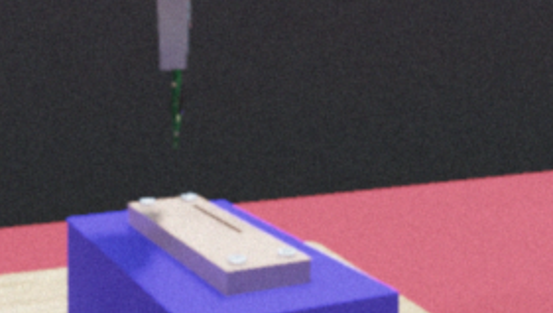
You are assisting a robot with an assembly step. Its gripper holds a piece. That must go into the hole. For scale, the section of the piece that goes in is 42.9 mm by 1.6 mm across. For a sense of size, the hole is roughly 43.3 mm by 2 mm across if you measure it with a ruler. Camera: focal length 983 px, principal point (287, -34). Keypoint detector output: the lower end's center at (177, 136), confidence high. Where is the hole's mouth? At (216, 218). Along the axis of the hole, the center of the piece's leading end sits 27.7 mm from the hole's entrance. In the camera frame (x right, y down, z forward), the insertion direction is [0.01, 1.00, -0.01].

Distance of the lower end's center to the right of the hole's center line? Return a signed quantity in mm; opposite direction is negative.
-12.9
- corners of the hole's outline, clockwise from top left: (190, 205), (196, 204), (244, 232), (238, 233)
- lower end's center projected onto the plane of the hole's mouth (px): (177, 219)
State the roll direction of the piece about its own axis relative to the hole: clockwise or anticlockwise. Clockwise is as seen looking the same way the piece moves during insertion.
clockwise
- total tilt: 1°
